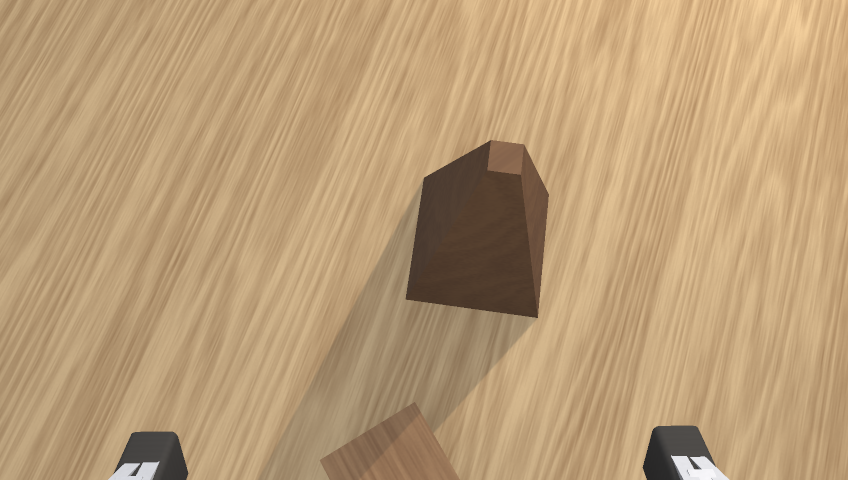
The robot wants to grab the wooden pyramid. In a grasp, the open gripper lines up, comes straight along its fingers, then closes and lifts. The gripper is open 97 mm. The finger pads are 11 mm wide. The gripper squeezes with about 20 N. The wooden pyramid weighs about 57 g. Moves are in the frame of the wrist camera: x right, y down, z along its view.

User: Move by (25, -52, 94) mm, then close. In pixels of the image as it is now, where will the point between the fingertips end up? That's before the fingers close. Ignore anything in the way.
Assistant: (489, 218)

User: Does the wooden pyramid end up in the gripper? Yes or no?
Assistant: Yes

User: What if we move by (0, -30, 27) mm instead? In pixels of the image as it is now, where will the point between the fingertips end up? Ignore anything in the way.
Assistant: (417, 295)

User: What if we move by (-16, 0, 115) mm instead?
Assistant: (377, 355)

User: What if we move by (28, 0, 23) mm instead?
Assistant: (531, 421)

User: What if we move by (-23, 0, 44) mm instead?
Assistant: (335, 400)
